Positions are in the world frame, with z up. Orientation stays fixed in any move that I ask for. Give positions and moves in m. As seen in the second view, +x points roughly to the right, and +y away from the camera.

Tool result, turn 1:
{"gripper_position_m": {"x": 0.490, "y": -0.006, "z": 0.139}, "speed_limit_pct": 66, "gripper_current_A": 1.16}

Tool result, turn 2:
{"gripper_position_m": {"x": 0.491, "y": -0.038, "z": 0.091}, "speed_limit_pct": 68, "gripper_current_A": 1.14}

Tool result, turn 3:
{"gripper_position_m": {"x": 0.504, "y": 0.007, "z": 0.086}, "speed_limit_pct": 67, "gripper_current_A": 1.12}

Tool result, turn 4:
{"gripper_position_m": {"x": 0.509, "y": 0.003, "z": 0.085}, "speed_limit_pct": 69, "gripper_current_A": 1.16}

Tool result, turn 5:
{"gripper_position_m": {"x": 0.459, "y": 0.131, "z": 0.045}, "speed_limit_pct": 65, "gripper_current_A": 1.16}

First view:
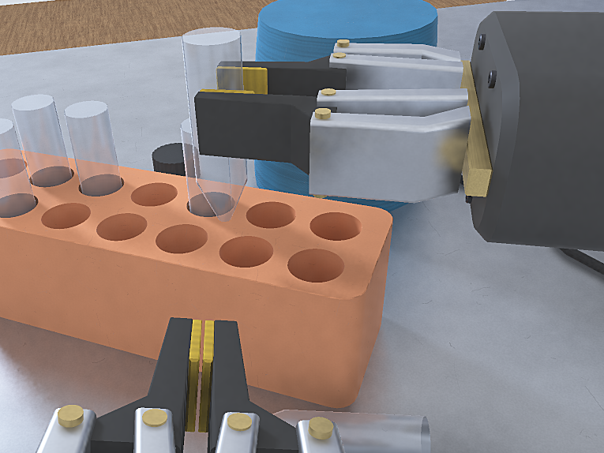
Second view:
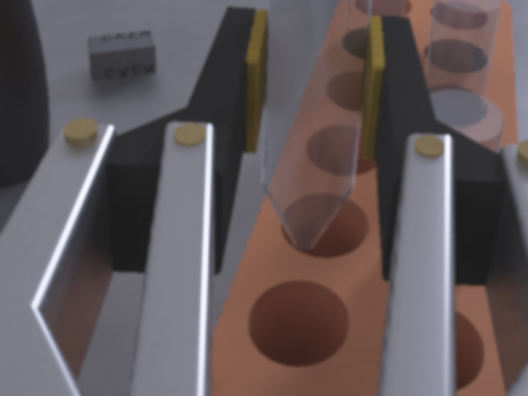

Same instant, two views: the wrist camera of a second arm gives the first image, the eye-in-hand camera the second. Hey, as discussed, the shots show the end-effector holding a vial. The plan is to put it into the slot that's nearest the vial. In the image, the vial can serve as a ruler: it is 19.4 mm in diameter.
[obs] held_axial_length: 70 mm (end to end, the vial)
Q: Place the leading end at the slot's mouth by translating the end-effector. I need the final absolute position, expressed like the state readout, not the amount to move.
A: {"x": 0.460, "y": 0.123, "z": 0.030}

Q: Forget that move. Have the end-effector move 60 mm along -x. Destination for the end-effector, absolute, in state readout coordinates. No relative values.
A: {"x": 0.399, "y": 0.131, "z": 0.045}
